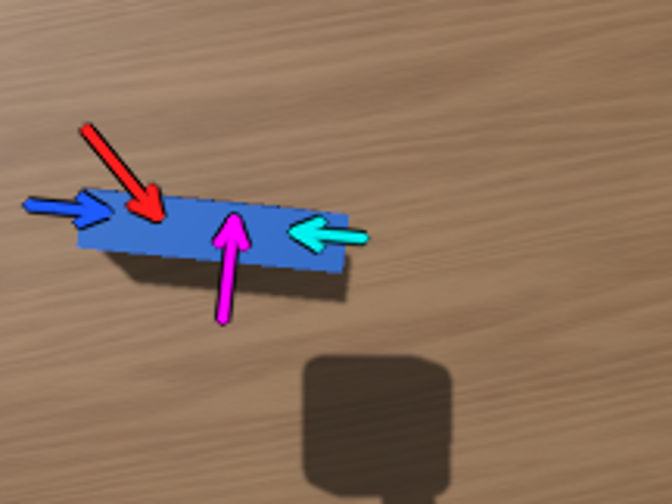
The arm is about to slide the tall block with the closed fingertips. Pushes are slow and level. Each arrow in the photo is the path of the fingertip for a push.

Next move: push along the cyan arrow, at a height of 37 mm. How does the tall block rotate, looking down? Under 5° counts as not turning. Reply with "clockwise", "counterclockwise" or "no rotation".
no rotation
